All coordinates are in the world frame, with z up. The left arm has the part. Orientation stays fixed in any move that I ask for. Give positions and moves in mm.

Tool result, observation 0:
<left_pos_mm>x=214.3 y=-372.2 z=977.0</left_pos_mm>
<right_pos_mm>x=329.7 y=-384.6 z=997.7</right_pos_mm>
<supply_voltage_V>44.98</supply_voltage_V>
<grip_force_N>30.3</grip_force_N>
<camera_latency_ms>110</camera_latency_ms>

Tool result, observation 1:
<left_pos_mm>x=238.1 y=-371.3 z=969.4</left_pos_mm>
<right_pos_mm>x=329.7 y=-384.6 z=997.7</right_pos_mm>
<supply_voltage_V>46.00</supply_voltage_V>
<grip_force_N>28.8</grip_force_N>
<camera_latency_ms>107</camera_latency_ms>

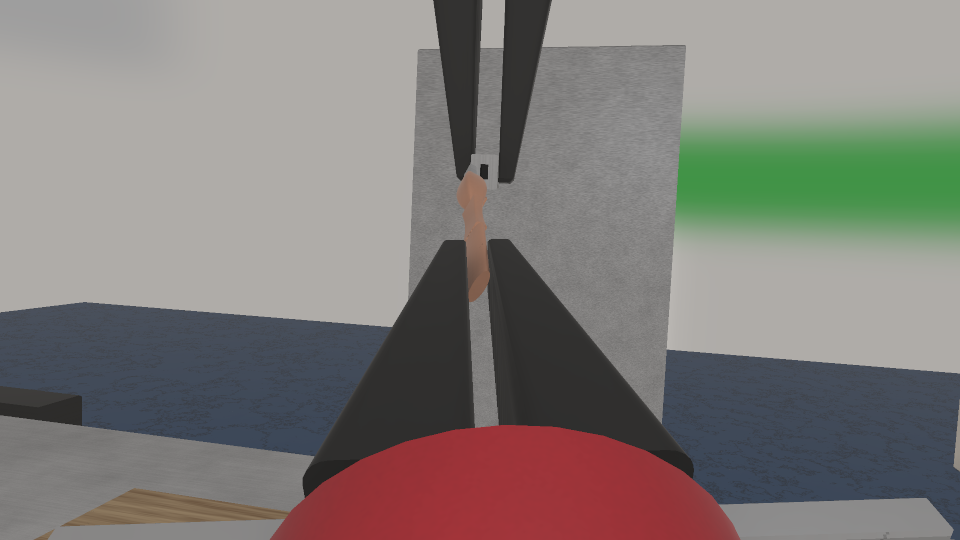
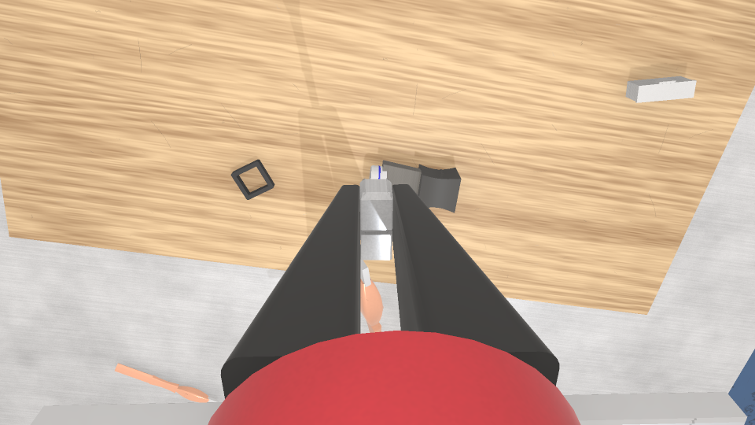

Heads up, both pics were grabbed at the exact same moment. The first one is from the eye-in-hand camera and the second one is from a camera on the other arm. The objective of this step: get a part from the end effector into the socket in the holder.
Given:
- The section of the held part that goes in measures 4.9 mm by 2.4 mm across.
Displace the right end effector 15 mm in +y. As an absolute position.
x=329.7 y=-369.6 z=997.7
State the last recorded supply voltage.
46.00 V
